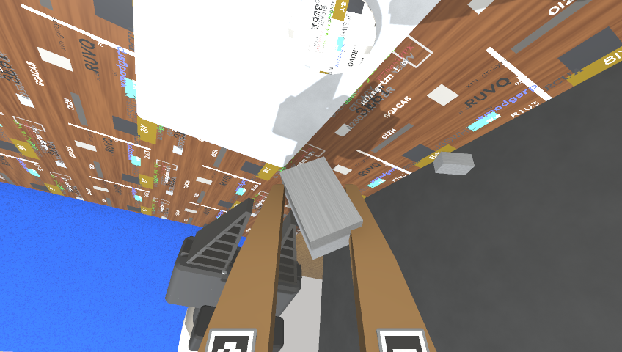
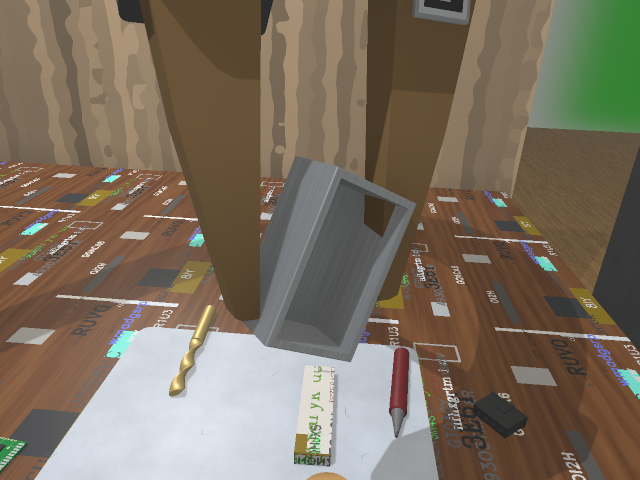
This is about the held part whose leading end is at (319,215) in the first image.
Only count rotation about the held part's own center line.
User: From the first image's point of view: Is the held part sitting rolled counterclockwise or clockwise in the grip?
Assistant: Counterclockwise

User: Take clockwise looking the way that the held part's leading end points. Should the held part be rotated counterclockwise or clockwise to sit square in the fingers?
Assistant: Clockwise
